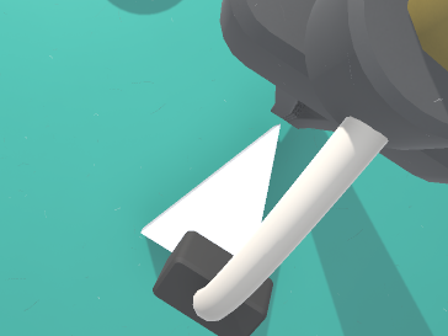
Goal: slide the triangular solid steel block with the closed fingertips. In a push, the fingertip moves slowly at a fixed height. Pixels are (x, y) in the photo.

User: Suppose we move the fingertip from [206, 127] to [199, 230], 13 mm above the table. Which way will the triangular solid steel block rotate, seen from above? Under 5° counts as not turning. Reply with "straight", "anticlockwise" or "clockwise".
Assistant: anticlockwise
